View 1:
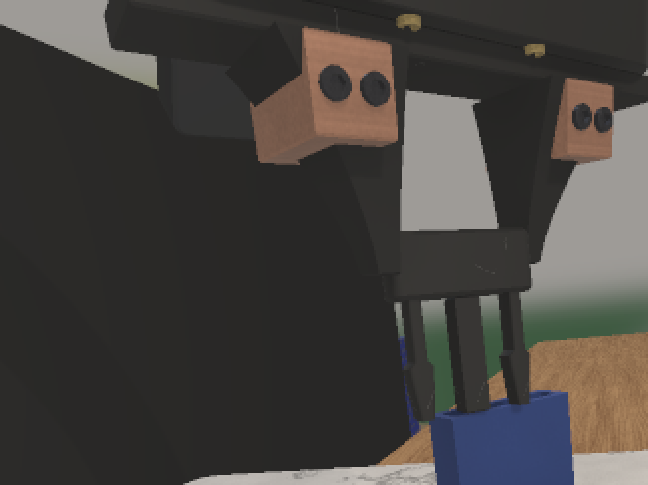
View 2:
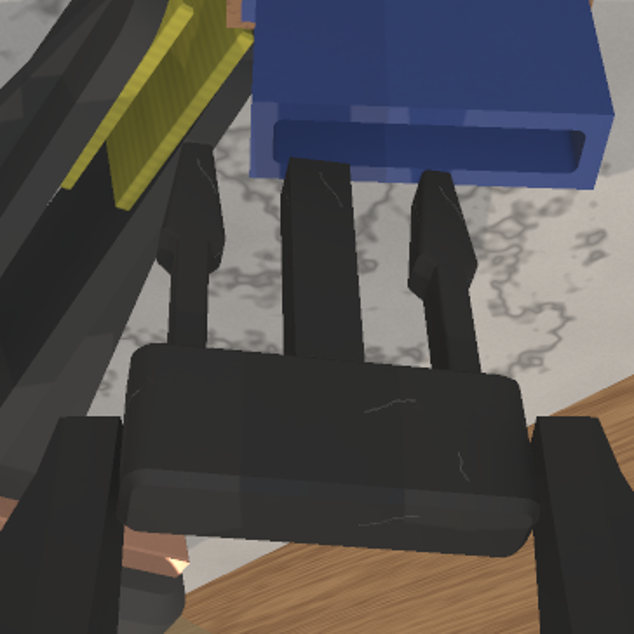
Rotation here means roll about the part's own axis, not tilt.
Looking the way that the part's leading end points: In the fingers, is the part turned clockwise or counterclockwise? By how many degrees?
Clockwise, 11 degrees
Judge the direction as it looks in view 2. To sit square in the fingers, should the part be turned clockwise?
No
